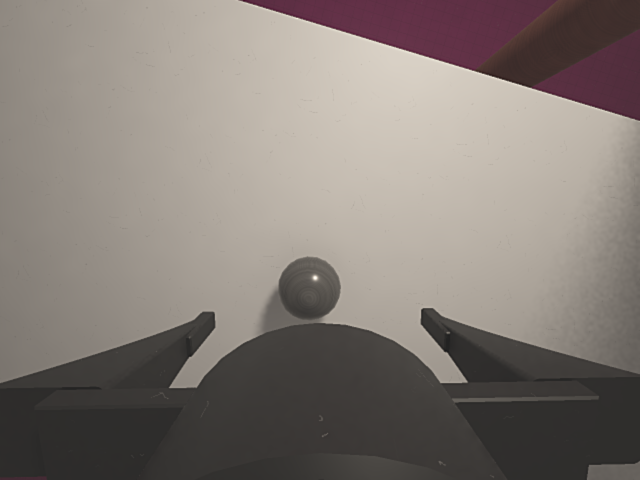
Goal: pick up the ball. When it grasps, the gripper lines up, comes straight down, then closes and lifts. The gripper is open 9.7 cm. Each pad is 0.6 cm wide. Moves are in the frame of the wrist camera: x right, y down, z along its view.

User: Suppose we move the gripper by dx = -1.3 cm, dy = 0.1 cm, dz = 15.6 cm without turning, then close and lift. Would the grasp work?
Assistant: Yes

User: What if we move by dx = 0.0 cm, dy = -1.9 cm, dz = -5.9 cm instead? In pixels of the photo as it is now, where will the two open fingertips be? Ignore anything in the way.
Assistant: [123, 312] and [508, 307]

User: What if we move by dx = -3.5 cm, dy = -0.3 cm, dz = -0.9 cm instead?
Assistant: [126, 319] and [348, 315]

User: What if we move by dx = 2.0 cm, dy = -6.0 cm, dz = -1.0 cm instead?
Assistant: [253, 189] and [474, 186]

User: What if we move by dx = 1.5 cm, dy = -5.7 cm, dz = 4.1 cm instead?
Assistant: [264, 208] and [419, 206]
